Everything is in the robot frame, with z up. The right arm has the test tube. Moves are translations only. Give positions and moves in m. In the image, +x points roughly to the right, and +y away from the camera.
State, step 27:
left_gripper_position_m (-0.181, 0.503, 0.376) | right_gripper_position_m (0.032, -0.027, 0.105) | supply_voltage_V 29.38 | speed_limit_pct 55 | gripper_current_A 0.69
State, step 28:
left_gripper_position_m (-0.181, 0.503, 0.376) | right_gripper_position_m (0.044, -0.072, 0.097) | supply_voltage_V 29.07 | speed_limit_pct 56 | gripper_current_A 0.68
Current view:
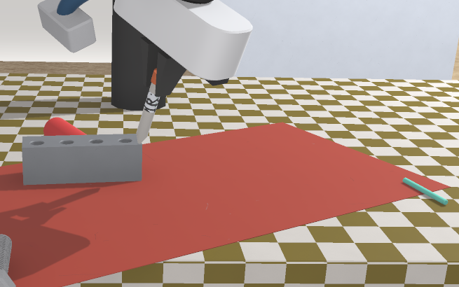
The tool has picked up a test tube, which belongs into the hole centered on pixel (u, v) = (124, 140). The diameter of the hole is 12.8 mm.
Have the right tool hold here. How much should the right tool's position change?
(0.000, 0.000, 0.000)
